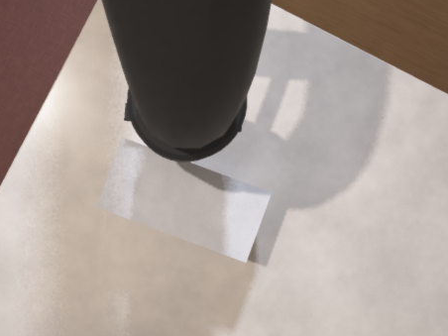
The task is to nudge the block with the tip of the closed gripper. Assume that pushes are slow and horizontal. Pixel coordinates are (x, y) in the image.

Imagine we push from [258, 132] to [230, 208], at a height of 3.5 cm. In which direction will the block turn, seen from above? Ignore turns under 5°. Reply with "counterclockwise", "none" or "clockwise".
clockwise

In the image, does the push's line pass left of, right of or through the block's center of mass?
Right of it

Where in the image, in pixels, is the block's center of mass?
[182, 197]
